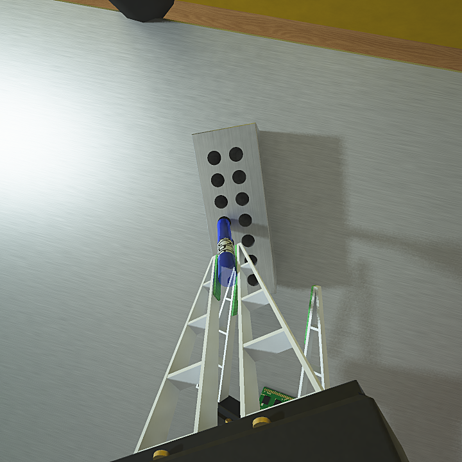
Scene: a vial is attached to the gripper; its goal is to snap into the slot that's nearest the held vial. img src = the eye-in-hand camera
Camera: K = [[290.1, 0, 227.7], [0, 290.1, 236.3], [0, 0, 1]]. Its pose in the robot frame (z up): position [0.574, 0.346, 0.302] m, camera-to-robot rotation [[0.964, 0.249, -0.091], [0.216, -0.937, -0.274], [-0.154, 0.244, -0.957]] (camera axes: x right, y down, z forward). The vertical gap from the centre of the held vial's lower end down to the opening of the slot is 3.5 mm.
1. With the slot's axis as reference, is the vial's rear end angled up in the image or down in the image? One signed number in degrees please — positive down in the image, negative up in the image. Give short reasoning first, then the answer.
Tip at [223, 224]
50 mm back along its center line: [225, 245]
If it were straight, that would be at [211, 238]
The difference has a component of 6.9 px down in the image
At about 1.4 px/mm, that's 6.9 / 1.4 = 4.9 mm
Its rear end leans asin(4.9 / 50) = 6° that way, so its tip points up in the image
So: 6
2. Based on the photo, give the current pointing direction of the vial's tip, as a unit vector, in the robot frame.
[-0.21, 0.05, -0.98]
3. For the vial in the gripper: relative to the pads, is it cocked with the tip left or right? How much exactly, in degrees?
left, 7°
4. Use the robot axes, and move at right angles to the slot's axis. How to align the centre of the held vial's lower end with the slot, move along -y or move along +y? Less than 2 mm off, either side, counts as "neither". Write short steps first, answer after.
Move right ≈ 0.2 mm, along [0.98, 0.22, 0.00]
Move down in the image ≈ -0.4 mm, along [0.22, -0.98, 0.00]
y: 0.2 × 0.22 + -0.4 × -0.98 = 0.4 mm
So: neither
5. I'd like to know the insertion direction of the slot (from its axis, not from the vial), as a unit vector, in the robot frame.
[0.00, 0.00, -1.00]
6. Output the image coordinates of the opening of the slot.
[224, 222]
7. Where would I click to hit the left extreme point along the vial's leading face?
[217, 224]
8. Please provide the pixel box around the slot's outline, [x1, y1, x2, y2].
[217, 216, 230, 229]
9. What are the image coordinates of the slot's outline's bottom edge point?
[224, 229]
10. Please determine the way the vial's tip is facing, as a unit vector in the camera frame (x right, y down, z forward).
[-0.04, -0.34, 0.94]
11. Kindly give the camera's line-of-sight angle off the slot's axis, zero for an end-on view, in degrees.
15°
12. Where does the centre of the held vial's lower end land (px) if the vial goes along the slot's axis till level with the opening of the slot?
[224, 223]
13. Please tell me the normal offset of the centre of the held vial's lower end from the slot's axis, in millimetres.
0.4 mm
